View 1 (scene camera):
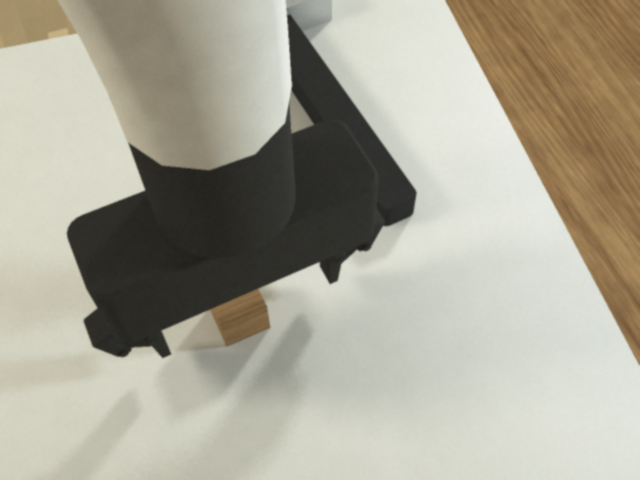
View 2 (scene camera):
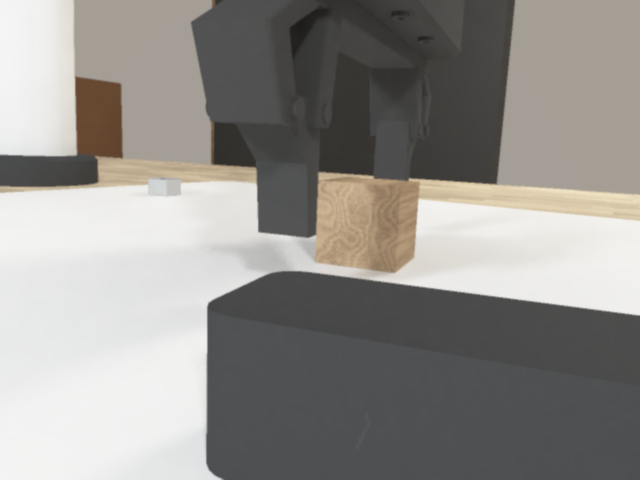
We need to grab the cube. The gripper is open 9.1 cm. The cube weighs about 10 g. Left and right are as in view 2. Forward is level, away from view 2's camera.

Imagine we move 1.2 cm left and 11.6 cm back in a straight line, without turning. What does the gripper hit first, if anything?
The cube
